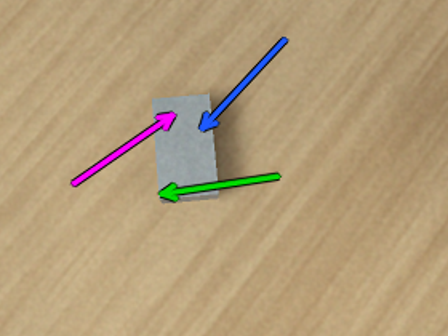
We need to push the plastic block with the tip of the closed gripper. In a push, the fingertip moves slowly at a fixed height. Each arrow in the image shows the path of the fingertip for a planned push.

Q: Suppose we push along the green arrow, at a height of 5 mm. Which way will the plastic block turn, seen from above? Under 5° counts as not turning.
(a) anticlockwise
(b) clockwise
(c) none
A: b
